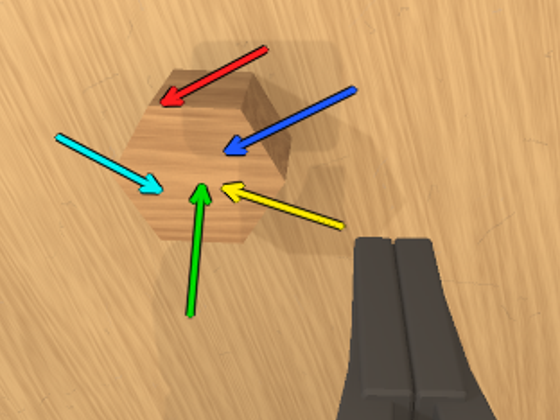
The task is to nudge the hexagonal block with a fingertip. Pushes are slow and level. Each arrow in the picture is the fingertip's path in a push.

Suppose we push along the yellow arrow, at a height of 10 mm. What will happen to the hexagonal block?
It slides, and turns clockwise by about 25° (seen from above).
